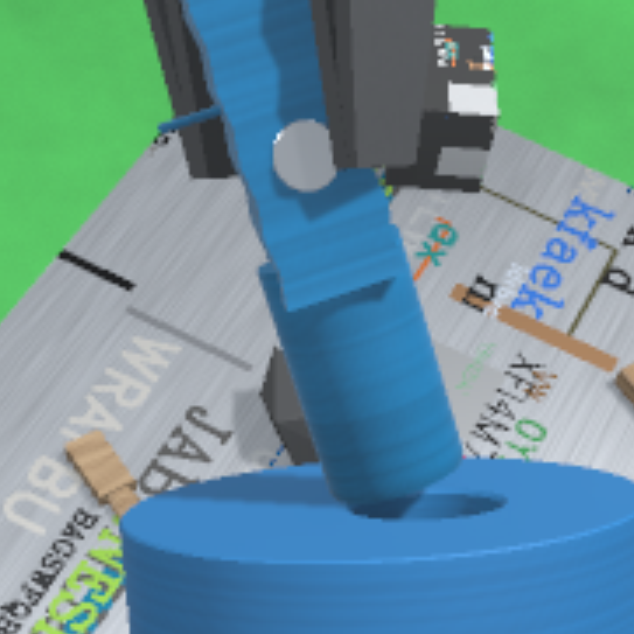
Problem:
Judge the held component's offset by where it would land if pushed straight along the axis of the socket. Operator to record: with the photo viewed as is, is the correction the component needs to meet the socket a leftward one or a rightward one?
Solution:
Rightward
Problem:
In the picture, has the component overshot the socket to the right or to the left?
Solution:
It has overshot to the left.
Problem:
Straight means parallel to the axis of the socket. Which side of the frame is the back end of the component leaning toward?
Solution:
Left
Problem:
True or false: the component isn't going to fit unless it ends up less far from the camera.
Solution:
True
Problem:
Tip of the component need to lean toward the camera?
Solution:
Yes
